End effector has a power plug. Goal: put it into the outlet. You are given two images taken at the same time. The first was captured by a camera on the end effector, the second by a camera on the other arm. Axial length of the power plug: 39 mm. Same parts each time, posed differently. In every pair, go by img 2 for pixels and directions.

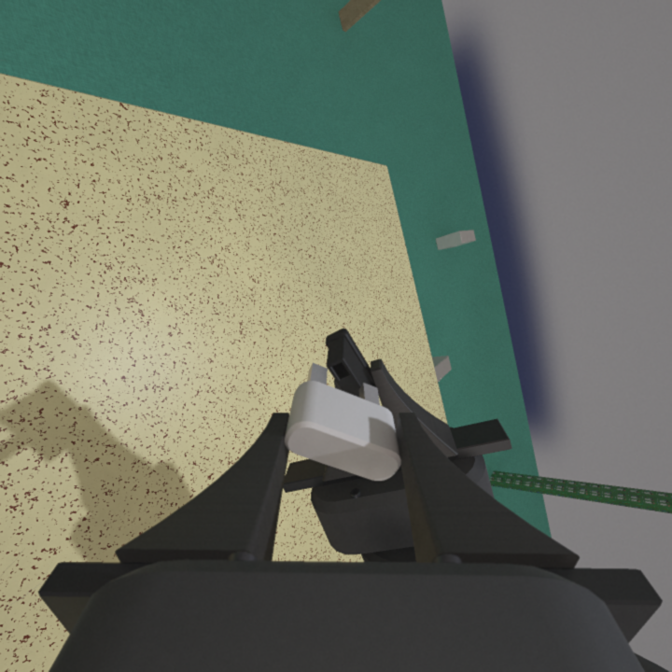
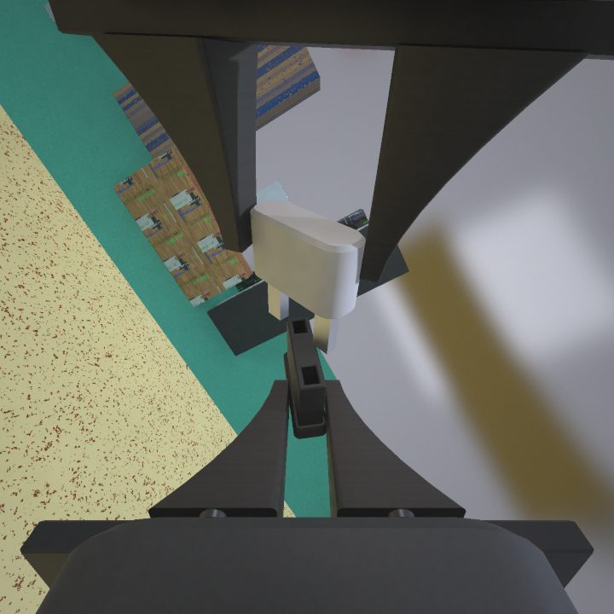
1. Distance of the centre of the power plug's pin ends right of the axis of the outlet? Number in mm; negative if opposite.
-1.7
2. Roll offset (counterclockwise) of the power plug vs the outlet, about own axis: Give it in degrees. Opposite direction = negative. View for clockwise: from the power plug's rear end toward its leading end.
+36
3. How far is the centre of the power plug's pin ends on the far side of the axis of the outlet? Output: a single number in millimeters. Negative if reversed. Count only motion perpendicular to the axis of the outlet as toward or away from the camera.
+7.8
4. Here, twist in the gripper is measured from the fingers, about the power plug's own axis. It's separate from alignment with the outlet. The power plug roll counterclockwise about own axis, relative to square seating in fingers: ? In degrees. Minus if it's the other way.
-25
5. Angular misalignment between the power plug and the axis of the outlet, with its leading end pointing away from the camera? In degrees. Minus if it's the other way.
+1
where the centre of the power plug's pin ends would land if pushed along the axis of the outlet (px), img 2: (299, 331)
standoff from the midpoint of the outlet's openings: 0.7 mm

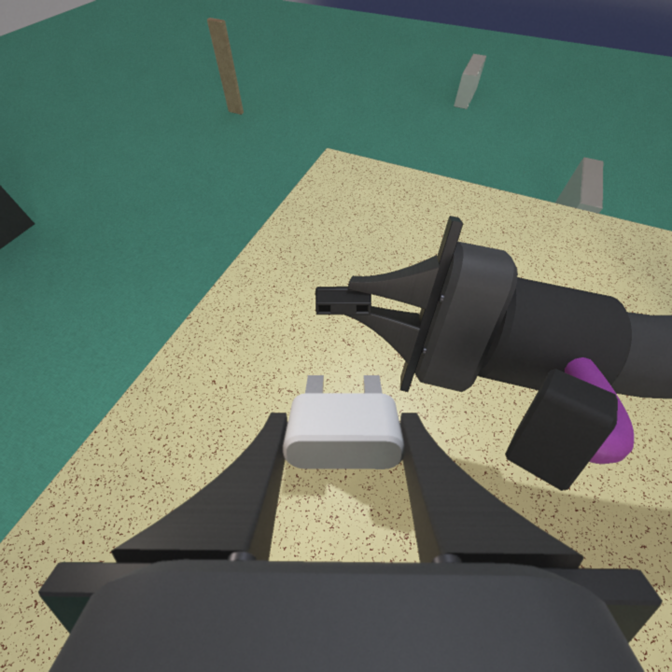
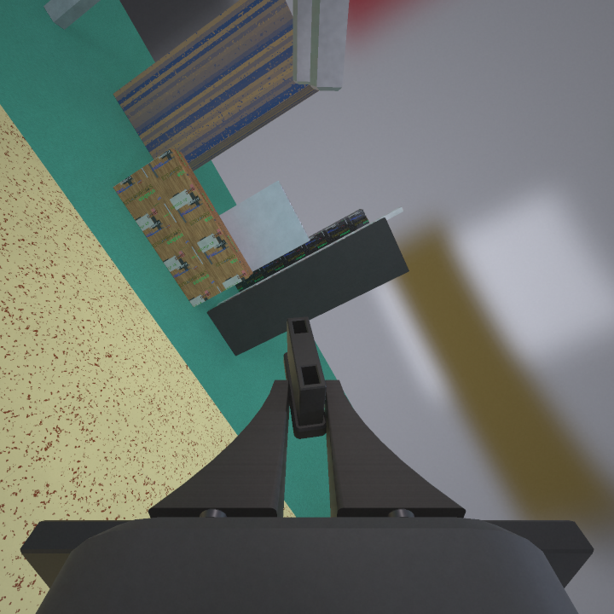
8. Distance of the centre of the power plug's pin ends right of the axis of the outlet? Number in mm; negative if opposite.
0.0
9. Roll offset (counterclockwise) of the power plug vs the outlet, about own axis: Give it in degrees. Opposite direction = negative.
0
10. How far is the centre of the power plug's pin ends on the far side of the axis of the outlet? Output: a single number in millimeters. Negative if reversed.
0.0
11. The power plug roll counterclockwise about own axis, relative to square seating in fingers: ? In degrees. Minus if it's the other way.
0
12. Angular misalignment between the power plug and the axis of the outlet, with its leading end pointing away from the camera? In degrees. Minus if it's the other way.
0
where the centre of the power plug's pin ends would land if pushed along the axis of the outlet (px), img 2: (304, 348)
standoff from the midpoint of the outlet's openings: 69.3 mm

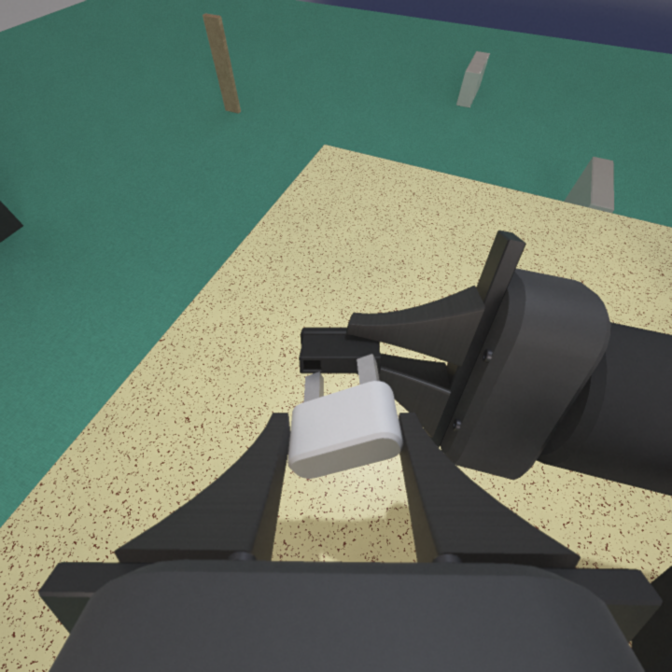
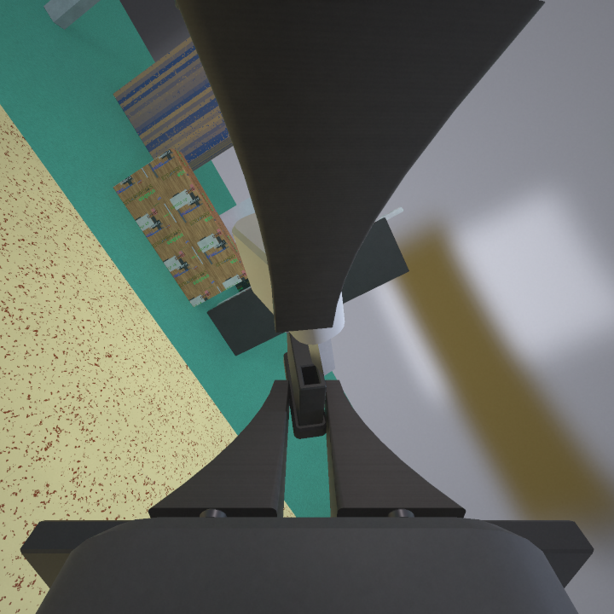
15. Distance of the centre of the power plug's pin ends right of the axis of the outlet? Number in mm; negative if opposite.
-0.1
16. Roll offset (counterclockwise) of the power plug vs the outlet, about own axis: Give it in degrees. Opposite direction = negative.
+23
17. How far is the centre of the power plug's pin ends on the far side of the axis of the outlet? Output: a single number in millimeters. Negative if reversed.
-0.1
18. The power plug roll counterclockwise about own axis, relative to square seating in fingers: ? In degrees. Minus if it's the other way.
+23
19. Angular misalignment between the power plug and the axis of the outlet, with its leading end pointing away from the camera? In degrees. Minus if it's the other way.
+4
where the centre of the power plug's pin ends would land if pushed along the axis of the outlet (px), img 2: (304, 348)
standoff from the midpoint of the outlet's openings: 1.4 mm

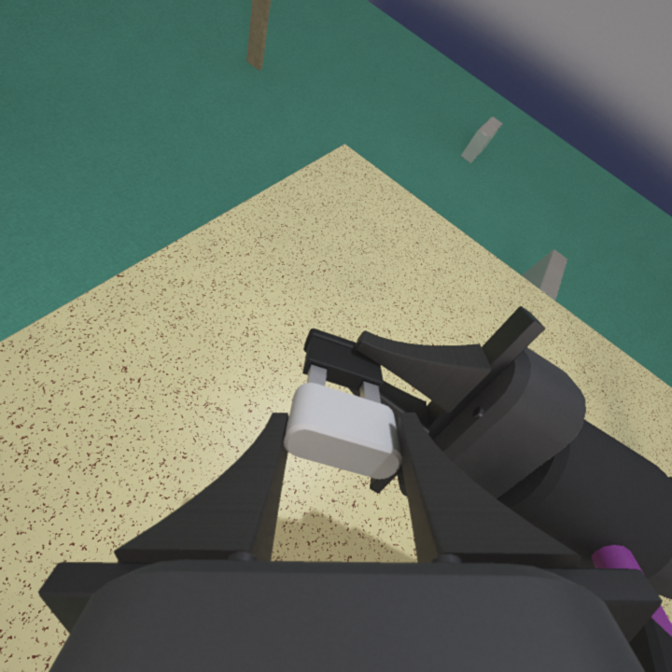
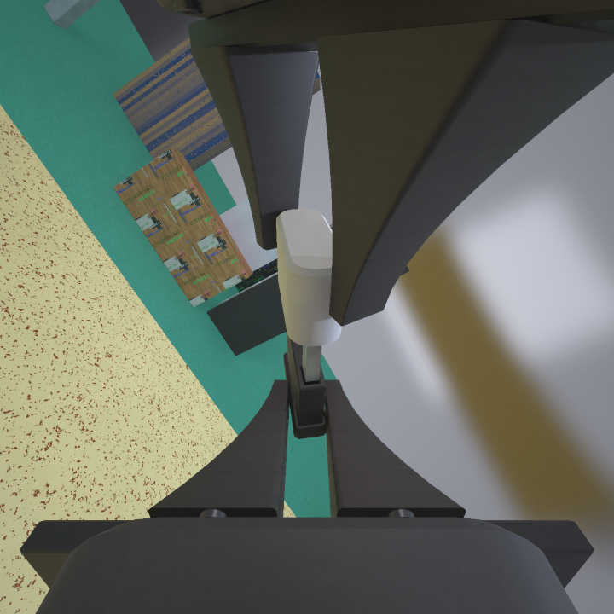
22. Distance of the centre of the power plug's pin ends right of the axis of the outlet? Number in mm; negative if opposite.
+0.1
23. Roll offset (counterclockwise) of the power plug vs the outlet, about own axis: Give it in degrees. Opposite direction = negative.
0
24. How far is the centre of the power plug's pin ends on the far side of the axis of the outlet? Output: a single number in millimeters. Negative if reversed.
0.0
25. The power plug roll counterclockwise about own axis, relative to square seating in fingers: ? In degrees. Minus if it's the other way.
-21
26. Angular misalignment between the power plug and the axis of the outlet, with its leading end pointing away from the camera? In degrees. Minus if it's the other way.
0
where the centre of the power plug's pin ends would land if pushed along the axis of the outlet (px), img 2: (304, 348)
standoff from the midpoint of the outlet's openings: 0.2 mm
